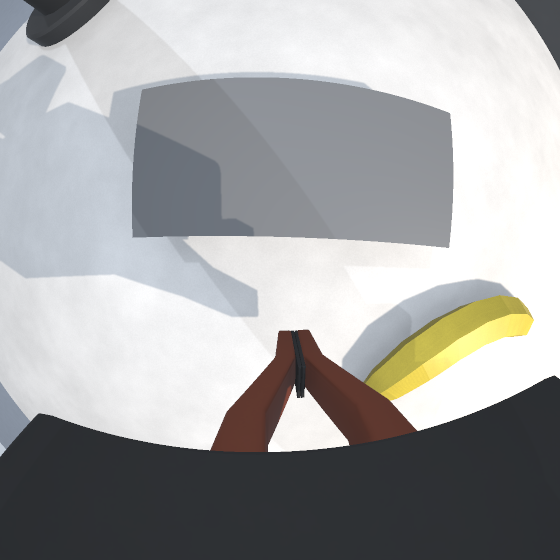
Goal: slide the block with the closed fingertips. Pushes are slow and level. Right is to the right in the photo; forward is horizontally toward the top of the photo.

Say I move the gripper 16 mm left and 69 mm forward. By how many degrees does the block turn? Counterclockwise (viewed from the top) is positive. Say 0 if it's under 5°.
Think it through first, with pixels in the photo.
The push goes from (293, 344) to (254, 183).
In the photo, it goes mostly up.
The center of mass is at (300, 161).
The push's line passes left of the center of mass.
Pushing up, left of the center of mass, turns it clockwise.
Answer: -17
